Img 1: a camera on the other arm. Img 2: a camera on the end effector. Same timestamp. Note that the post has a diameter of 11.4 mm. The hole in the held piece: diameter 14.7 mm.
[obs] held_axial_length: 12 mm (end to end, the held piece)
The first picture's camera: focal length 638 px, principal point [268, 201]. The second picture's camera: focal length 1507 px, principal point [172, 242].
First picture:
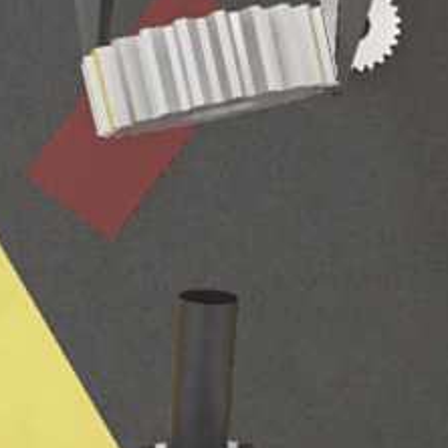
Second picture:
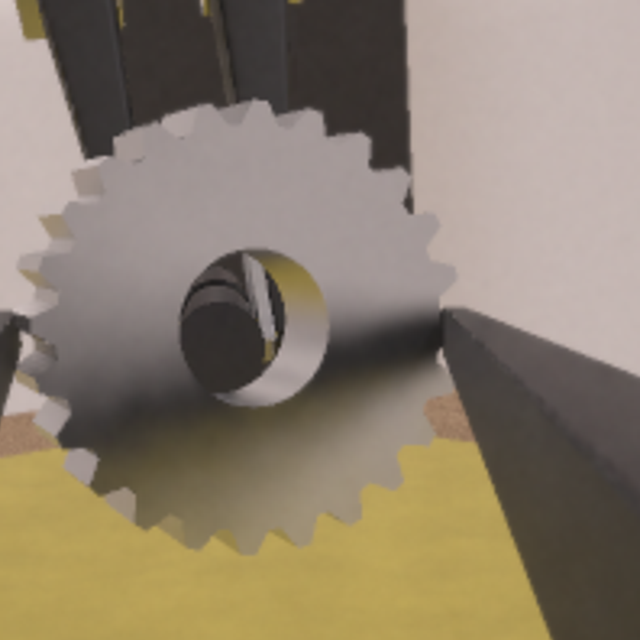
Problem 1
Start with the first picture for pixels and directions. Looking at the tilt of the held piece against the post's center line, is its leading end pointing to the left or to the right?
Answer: Right
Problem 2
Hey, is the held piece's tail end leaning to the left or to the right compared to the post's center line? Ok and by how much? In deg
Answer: 17° left
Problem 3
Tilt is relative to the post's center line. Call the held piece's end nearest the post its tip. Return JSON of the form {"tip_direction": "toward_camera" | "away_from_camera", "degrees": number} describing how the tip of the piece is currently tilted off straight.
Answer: {"tip_direction": "toward_camera", "degrees": 2}
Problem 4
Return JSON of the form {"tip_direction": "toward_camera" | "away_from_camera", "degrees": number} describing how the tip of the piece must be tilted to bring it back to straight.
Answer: {"tip_direction": "away_from_camera", "degrees": 2}
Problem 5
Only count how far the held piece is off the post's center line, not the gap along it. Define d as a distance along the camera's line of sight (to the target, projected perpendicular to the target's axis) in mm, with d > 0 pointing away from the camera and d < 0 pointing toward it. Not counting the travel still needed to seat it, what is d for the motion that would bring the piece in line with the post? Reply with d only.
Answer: 5.3
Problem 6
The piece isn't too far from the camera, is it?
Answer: No, it isn't.
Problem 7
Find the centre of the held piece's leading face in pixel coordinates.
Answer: [220, 111]
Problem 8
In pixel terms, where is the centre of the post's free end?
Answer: [208, 296]
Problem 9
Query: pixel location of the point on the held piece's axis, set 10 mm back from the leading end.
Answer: [207, 54]
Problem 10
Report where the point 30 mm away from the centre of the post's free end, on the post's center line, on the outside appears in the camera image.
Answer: [219, 136]
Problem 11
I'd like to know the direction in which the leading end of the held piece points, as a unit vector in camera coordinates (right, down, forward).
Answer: [0.21, 0.97, 0.08]
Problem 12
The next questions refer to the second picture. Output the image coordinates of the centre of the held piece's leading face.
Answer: [216, 320]
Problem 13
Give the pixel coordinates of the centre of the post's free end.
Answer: [219, 348]
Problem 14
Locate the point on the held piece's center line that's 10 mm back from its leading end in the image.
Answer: [247, 326]
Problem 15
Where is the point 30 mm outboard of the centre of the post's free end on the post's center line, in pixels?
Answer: [221, 369]
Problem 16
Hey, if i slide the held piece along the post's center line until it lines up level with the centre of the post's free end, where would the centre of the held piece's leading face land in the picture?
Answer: [215, 305]
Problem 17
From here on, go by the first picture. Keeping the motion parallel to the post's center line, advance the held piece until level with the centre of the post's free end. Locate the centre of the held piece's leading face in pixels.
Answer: [207, 303]
